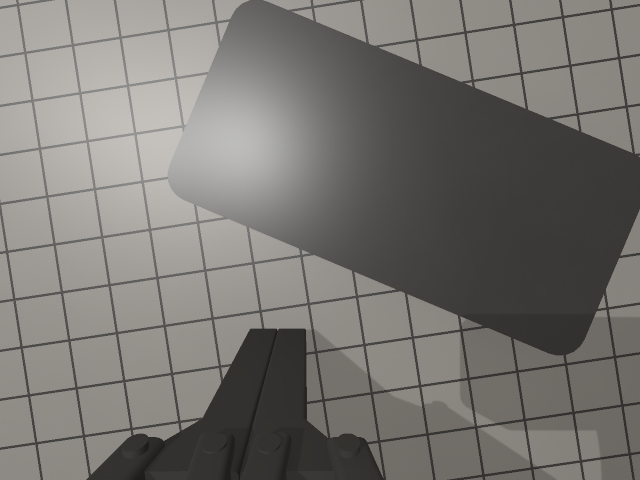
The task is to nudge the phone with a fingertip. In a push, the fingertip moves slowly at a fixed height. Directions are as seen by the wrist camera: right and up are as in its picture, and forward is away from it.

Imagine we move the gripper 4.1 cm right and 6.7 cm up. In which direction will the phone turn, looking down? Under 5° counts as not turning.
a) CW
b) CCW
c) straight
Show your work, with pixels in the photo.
The push goes from (278, 348) to (397, 153).
In the photo, it goes mostly up.
The center of mass is at (404, 179).
The push's line passes left of the center of mass.
Pushing up, left of the center of mass, turns it clockwise.
Answer: a
